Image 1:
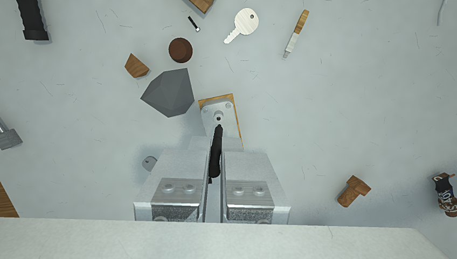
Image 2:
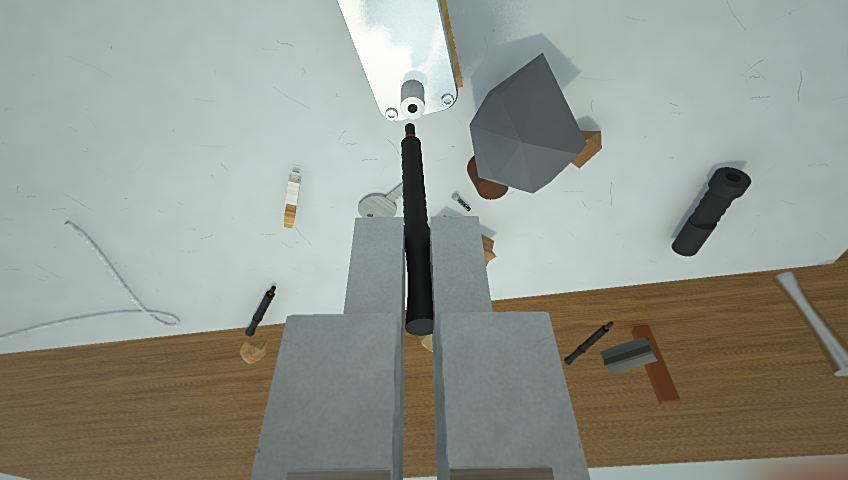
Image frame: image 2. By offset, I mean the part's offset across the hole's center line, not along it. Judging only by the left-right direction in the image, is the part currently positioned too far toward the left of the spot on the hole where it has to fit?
Yes

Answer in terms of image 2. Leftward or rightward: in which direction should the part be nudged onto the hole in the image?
Rightward

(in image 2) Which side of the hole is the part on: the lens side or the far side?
the lens side

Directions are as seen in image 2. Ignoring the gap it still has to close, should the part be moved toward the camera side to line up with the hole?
No

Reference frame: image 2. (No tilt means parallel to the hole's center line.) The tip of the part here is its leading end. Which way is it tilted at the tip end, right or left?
left

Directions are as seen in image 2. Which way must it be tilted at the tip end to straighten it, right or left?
right

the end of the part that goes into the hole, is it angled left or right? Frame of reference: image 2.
left
